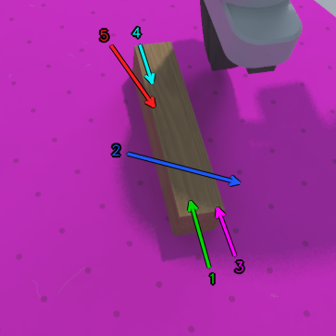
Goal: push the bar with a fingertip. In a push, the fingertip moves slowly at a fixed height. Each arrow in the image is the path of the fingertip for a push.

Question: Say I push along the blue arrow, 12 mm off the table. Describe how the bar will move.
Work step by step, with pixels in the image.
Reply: The push goes from [128, 153] to [238, 182].
In the image, it goes mostly right.
The center of mass is at [172, 131].
The push's line passes below the center of mass.
Pushing right, below the center of mass, turns it counterclockwise.
Answer: It slides, and turns counterclockwise by about 35° (seen from above).
